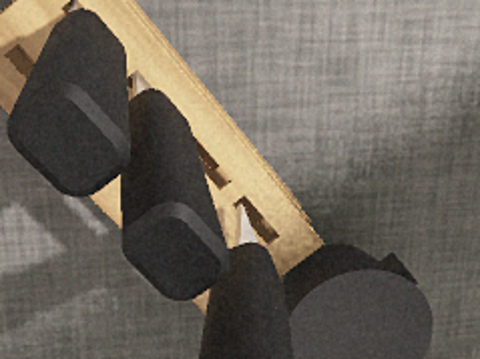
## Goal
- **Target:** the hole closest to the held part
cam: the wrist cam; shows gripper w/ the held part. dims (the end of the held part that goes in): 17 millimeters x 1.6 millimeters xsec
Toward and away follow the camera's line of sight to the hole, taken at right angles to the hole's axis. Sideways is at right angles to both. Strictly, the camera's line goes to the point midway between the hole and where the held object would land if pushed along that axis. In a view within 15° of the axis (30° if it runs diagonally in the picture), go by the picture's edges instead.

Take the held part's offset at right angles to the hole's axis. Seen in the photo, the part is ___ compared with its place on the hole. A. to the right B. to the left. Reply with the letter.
B
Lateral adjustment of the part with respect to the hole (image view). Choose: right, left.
Right
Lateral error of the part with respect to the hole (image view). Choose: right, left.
Left
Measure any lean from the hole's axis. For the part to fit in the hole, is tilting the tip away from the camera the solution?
No
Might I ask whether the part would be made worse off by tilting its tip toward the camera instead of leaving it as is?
No
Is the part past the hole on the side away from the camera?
No
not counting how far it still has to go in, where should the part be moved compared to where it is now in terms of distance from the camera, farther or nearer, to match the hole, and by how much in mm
farther, 4.8 mm
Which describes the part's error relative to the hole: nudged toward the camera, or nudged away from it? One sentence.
It's nudged toward the camera.
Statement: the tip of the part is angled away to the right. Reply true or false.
true
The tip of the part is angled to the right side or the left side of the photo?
It is angled to the right side.
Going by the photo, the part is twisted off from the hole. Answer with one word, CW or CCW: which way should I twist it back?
CCW
